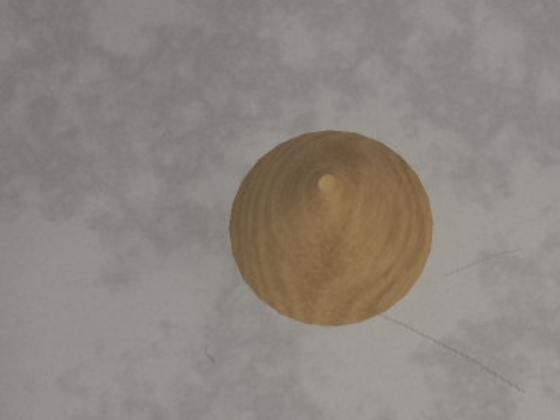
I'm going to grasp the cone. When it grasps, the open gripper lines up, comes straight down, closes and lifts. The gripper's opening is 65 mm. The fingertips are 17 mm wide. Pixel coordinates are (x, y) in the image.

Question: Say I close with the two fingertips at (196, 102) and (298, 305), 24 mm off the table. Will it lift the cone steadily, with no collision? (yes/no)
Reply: no
